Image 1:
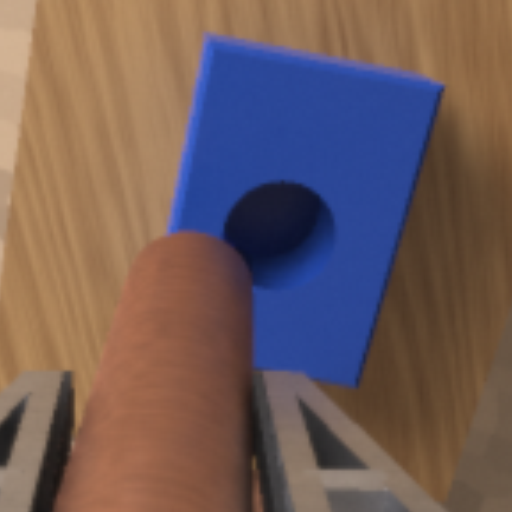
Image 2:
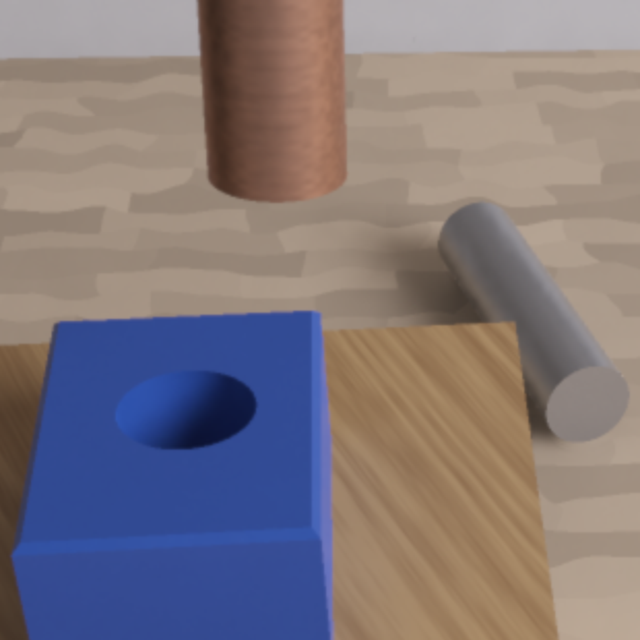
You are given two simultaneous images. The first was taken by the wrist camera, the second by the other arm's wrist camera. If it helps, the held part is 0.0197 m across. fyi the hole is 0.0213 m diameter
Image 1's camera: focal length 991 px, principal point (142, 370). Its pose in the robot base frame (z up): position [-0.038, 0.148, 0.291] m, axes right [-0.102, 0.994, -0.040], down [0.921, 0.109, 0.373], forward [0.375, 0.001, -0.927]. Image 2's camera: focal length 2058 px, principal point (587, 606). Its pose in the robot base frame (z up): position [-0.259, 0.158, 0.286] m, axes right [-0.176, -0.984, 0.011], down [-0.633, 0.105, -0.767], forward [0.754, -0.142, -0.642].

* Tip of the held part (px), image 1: (188, 292)
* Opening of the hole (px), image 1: (279, 236)
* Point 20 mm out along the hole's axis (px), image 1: (289, 265)
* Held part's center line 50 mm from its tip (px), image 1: (162, 463)
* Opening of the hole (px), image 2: (186, 409)
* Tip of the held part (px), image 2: (277, 174)
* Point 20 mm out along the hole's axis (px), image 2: (170, 295)
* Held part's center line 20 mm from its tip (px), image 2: (271, 36)
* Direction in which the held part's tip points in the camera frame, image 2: [-0.05, 0.82, 0.57]
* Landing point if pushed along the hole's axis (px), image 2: (298, 394)
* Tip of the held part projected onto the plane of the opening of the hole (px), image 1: (188, 233)

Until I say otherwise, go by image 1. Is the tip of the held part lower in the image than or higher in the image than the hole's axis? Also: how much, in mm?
Higher, 0.5 mm

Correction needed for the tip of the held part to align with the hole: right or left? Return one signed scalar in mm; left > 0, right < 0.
-17.1

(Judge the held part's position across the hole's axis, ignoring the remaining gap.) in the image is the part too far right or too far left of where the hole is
too far left

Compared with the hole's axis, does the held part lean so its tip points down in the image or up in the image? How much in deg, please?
Up, 5°

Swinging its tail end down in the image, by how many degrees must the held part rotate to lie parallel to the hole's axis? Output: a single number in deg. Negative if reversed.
-5
